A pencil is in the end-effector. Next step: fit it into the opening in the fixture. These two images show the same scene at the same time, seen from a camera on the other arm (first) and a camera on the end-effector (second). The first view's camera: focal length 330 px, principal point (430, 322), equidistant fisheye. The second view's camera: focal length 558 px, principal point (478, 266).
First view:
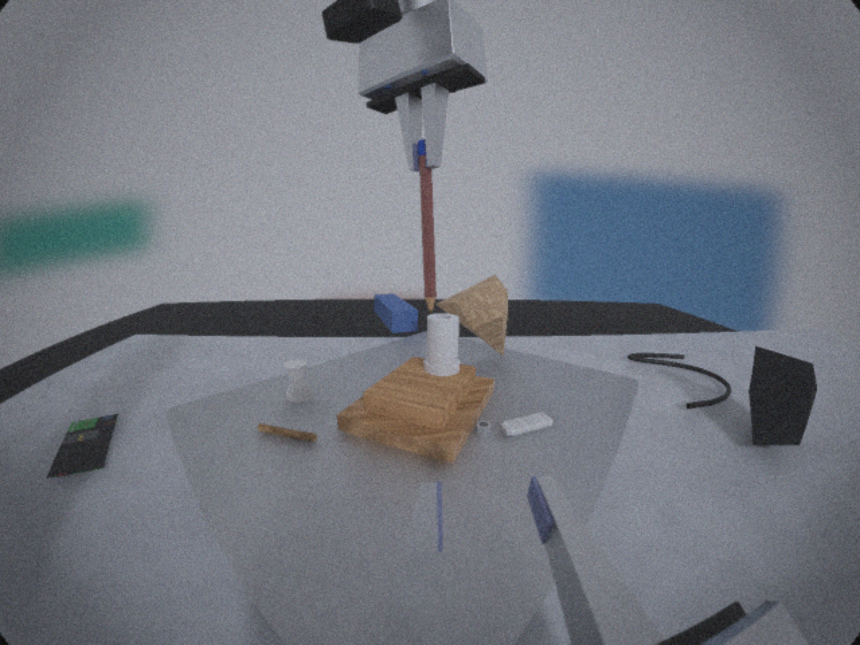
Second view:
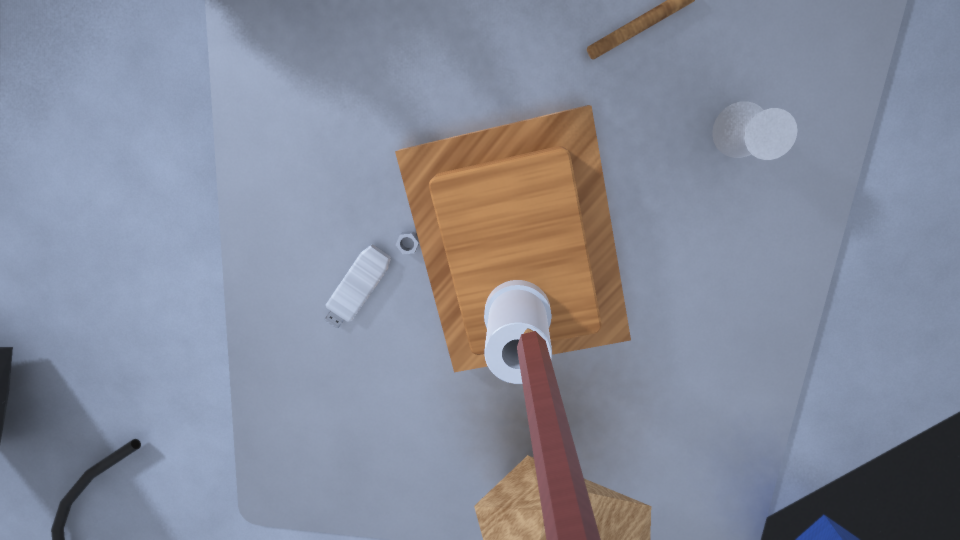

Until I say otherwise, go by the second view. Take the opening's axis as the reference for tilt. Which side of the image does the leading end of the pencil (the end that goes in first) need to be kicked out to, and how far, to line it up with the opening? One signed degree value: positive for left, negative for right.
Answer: -4°
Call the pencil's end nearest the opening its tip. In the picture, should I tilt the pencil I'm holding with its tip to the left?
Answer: No
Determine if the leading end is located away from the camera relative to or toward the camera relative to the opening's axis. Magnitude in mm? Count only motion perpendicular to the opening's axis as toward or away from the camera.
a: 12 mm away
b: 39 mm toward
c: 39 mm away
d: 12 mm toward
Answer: d
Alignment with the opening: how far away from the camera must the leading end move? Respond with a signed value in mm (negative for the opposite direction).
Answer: 12
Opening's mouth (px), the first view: (443, 316)
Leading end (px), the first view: (430, 313)
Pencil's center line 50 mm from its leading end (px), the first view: (428, 245)
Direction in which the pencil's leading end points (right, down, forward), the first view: [0.04, 0.98, 0.21]
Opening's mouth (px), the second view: (518, 354)
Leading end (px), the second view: (528, 329)
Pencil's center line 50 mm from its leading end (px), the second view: (544, 403)
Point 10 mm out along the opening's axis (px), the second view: (518, 366)
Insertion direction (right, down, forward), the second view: [0.06, -0.29, 0.96]
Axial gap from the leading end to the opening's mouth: 4 mm
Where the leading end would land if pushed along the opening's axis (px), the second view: (527, 324)
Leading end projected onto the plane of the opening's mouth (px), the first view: (430, 319)
